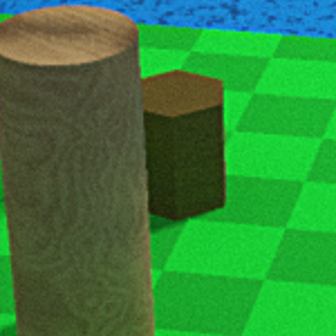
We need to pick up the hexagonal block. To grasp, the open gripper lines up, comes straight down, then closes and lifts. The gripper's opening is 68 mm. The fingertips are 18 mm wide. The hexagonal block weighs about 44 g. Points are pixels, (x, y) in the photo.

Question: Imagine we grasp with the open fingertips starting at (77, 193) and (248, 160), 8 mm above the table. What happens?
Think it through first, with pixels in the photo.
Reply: Way in: clear.
The fingers overlap it by 35 mm from their tips.
Width at the pads: 40 mm
Once gripped, the pads press on it head-on.
Weight: about 44 g
Center of mass: (176, 144), 1 mm horizontally from the middle of where it's gripped
The pads can hold that.
Answer: It's held firmly, and lifts cleanly.
